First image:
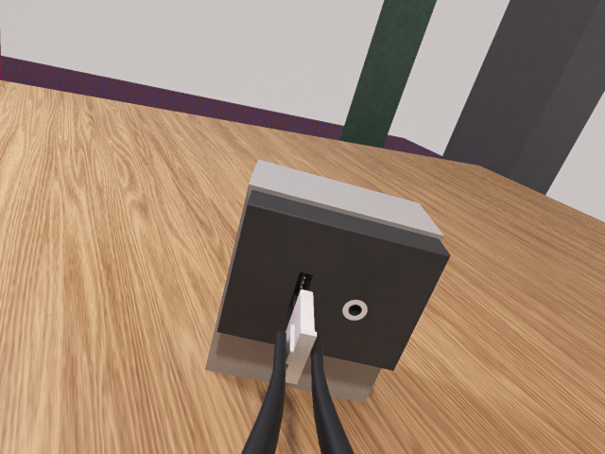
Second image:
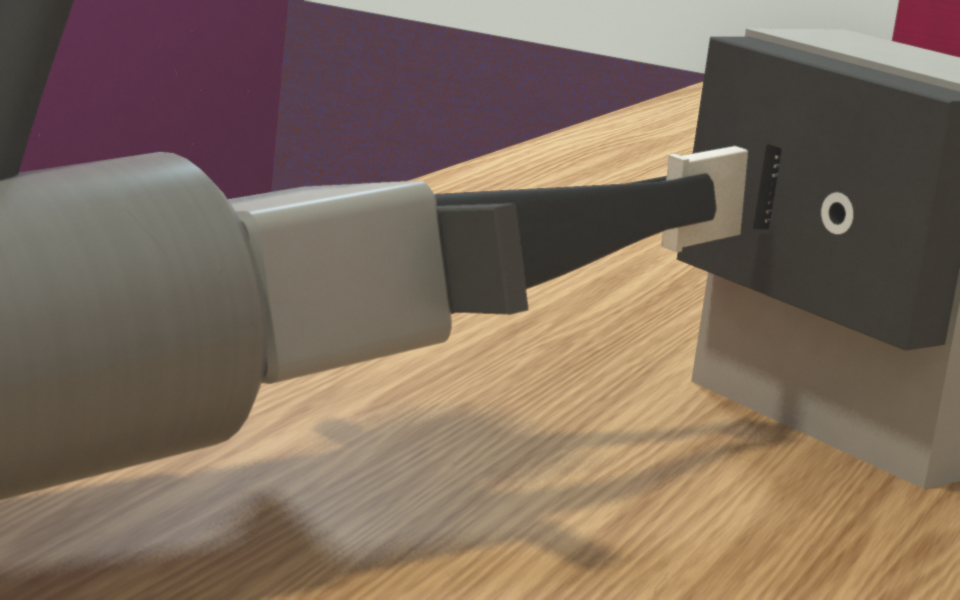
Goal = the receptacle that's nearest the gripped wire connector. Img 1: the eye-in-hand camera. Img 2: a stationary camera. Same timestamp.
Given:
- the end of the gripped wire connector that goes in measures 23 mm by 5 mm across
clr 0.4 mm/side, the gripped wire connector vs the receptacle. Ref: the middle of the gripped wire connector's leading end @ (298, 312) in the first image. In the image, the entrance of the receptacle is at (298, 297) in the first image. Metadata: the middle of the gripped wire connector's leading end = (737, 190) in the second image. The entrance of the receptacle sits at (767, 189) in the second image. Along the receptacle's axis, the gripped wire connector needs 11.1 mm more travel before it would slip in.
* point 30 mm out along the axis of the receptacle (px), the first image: (298, 345)

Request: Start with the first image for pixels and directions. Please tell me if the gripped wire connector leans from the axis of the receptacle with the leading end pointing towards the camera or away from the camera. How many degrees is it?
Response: 6° towards
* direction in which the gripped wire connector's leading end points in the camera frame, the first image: [0.00, -0.50, 0.87]
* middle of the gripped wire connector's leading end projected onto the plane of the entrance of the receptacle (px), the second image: (767, 188)
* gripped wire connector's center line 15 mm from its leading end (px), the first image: (298, 340)

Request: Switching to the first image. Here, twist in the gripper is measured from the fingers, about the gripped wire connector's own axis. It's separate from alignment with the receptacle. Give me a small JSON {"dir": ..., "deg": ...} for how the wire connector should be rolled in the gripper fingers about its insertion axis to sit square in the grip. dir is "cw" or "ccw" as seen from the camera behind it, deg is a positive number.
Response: {"dir": "ccw", "deg": 16}

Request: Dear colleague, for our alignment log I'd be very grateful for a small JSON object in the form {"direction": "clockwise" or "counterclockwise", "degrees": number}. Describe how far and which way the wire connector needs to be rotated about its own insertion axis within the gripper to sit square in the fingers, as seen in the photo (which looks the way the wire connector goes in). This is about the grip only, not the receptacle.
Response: {"direction": "counterclockwise", "degrees": 16}
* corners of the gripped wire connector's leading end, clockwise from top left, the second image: (734, 145), (748, 150), (740, 234), (727, 229)
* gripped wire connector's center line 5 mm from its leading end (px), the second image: (724, 193)
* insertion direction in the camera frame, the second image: [0.79, -0.08, 0.61]
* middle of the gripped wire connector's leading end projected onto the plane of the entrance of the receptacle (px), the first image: (299, 296)
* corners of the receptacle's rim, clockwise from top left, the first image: (299, 271), (313, 275), (297, 320), (285, 317)
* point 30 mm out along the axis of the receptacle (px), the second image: (685, 194)
